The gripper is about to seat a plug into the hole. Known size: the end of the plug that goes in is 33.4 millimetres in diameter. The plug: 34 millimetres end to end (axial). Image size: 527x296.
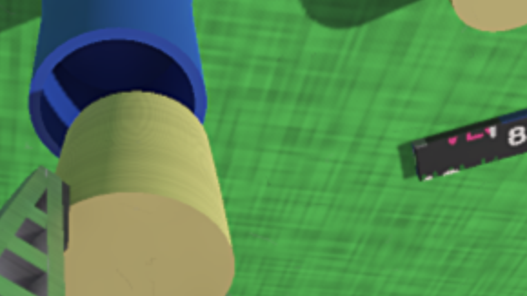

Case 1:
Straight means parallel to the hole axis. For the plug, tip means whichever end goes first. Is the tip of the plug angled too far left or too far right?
Too far right

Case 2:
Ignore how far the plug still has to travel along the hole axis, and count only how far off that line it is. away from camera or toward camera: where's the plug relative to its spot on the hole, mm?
away from camera, 3.9 mm

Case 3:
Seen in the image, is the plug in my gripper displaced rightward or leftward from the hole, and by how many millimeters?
Rightward, 3.9 mm

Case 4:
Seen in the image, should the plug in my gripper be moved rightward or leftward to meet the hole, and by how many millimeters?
Leftward, 3.9 mm
